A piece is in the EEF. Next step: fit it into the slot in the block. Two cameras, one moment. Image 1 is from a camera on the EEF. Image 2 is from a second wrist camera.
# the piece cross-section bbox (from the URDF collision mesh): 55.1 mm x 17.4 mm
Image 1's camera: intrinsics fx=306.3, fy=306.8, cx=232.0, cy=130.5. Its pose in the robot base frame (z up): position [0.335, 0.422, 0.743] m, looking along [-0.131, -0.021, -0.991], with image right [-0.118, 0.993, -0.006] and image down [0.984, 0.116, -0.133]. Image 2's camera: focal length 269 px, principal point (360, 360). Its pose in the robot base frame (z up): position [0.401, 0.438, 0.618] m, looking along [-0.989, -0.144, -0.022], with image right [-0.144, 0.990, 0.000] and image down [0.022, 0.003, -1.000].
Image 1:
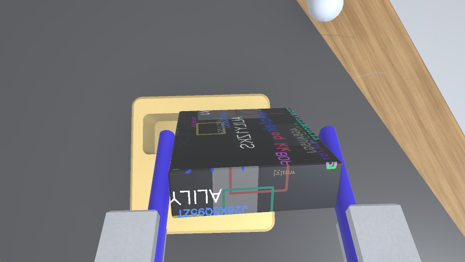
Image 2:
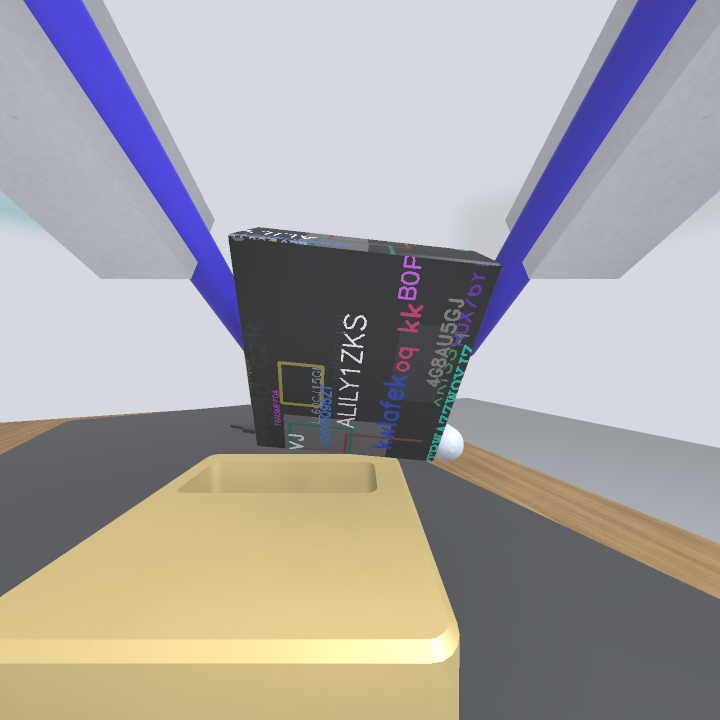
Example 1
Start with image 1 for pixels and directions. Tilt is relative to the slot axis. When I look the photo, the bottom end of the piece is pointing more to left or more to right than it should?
left
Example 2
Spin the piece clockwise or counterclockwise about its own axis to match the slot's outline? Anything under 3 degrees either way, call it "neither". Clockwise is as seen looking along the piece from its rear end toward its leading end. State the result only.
neither
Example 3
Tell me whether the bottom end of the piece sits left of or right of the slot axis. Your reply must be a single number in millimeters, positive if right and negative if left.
+20
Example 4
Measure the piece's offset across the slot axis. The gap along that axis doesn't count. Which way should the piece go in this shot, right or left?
It should go left.
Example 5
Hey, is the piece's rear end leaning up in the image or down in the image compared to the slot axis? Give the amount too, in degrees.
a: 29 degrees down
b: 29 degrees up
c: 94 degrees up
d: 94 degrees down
a
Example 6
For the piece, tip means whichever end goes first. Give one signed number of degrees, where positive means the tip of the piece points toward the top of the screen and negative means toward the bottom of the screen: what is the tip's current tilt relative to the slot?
29
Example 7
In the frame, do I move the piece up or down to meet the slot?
down
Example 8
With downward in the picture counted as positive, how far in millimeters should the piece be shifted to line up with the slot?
+2 mm
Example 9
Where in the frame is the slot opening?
(197, 132)
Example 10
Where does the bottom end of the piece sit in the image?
(235, 125)
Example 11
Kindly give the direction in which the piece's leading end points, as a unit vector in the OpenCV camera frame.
[-0.11, -0.36, 0.93]
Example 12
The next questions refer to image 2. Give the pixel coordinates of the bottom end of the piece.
(347, 433)
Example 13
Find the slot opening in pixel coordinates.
(285, 475)
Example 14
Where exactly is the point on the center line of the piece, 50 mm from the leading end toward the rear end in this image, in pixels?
(363, 284)
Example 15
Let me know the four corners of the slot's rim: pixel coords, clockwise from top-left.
(172, 492), (214, 462), (374, 462), (378, 492)
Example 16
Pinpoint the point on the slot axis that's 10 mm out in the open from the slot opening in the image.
(285, 445)
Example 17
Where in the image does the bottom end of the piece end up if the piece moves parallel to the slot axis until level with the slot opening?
(347, 474)
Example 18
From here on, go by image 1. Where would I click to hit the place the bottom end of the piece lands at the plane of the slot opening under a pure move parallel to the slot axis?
(235, 129)
